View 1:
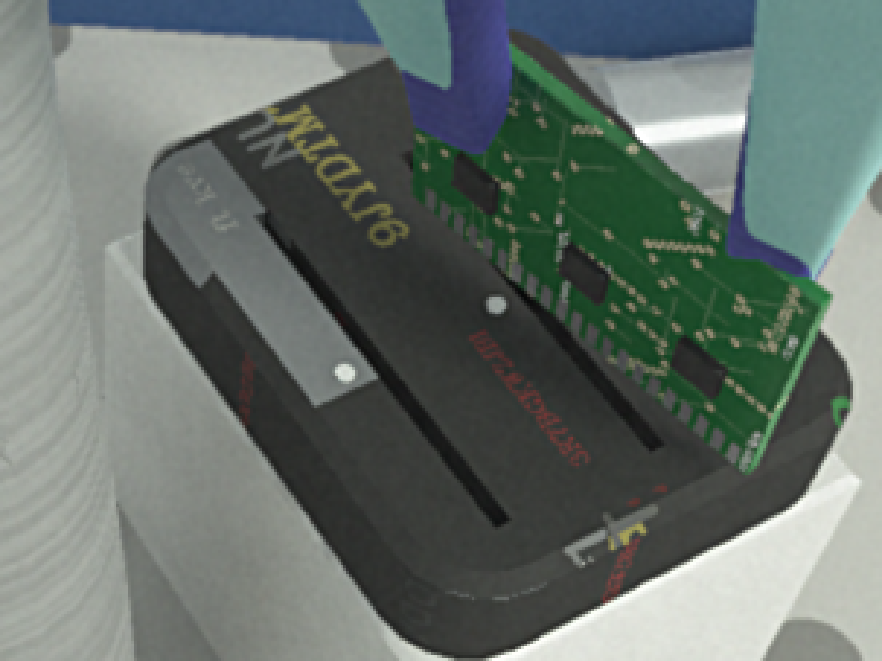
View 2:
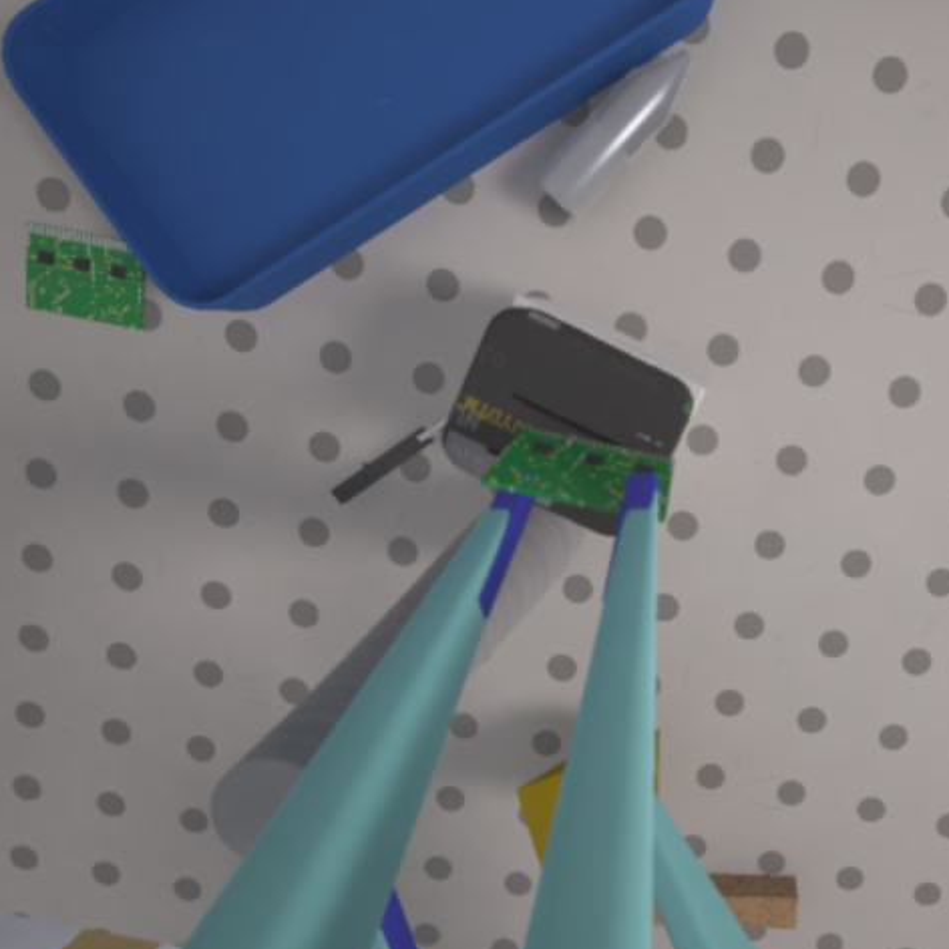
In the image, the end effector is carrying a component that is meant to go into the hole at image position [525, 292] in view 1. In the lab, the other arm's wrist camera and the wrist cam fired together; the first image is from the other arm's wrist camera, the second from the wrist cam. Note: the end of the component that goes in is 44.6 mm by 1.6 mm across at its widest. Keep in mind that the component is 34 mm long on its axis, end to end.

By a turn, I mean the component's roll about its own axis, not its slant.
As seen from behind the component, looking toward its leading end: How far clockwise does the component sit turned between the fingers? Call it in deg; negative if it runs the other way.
14
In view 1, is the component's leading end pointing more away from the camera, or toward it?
Away
